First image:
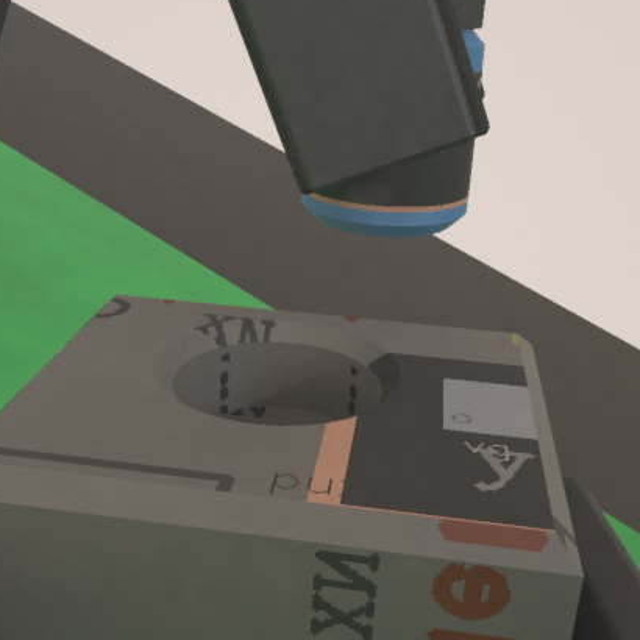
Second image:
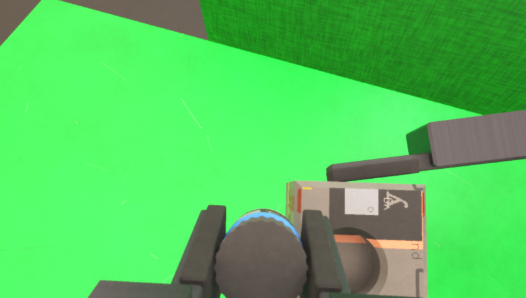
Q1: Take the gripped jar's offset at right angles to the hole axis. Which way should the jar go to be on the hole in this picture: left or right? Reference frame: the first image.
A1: left
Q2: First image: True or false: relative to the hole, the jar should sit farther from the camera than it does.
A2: False
